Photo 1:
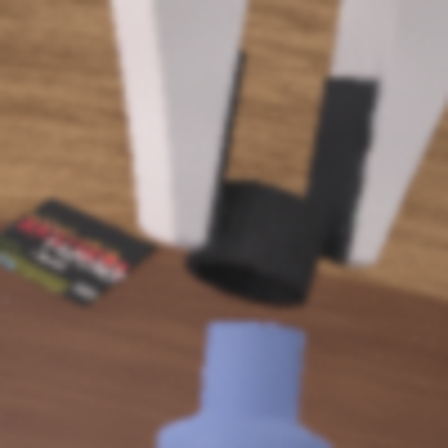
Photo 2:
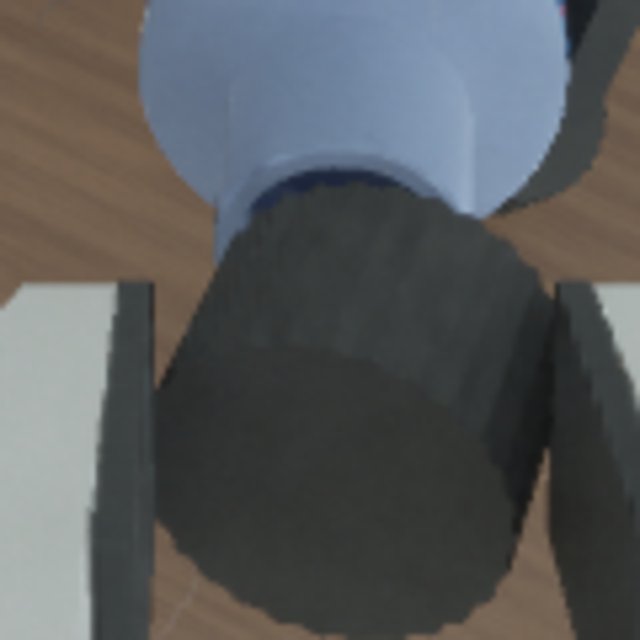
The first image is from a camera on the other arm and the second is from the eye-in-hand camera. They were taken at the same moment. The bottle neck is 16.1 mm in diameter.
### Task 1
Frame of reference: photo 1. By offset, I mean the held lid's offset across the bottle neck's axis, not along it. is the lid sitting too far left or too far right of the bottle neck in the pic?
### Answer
too far left
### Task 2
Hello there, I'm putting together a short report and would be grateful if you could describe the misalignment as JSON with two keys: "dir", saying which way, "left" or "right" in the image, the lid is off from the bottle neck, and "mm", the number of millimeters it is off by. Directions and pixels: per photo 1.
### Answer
{"dir": "left", "mm": 3}
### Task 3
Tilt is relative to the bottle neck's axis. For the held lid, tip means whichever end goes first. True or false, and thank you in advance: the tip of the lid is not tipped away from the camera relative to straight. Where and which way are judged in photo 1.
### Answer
True
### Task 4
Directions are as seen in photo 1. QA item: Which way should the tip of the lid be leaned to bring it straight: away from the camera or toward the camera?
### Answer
The tip should be leaned 7° away from the camera.
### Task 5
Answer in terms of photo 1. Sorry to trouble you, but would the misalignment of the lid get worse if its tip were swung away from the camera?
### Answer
No
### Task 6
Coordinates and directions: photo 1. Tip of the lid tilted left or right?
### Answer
Left
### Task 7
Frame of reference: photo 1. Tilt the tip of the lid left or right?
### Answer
Right
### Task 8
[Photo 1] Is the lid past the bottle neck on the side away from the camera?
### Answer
No
